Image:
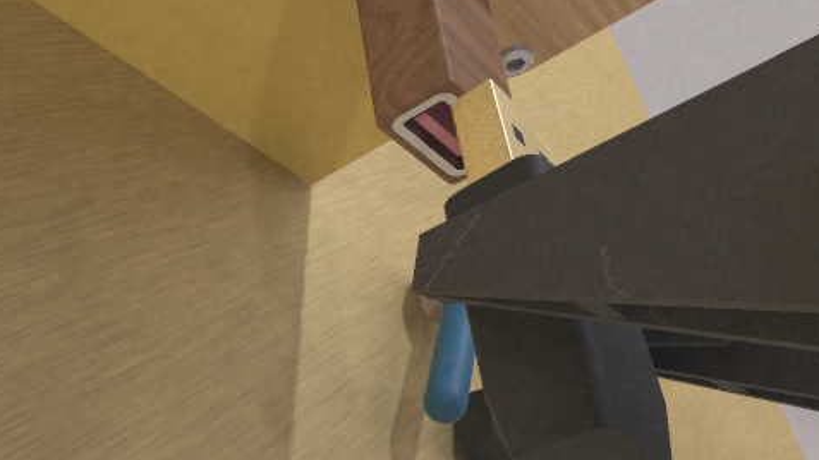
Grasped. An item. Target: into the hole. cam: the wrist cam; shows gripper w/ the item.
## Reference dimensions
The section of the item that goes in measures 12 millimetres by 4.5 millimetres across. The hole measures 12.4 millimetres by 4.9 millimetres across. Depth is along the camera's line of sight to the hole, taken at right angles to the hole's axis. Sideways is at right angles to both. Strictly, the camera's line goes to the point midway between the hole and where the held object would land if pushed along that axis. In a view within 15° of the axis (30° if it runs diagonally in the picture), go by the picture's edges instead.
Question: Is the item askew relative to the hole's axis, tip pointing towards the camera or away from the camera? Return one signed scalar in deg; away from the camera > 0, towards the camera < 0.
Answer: 5.8
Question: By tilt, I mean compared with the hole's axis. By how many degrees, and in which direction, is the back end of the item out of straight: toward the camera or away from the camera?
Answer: 5.8°, toward the camera
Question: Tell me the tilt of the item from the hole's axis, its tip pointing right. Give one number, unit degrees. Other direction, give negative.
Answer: -1.4
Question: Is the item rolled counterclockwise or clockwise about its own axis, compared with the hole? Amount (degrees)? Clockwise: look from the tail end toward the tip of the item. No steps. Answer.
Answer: 1.6° counterclockwise
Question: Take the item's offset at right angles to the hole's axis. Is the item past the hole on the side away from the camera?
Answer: No
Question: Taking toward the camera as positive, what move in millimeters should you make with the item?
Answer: -2.8 mm
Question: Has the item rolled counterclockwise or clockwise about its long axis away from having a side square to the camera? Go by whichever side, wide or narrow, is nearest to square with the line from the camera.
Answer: Counterclockwise
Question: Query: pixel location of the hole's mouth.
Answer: [451, 137]
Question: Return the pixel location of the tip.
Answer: [499, 119]
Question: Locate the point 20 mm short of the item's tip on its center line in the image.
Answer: [541, 275]
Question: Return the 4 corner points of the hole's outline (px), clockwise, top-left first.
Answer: [400, 123], [443, 98], [499, 150], [458, 171]
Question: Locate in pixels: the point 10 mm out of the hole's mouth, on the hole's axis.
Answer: [466, 213]
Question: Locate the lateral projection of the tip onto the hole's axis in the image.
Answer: [453, 149]
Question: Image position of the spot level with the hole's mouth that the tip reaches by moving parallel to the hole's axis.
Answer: [496, 106]
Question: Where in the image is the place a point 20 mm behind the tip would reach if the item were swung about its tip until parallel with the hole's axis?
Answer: [537, 287]
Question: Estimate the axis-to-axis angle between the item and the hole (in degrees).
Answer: 6.0
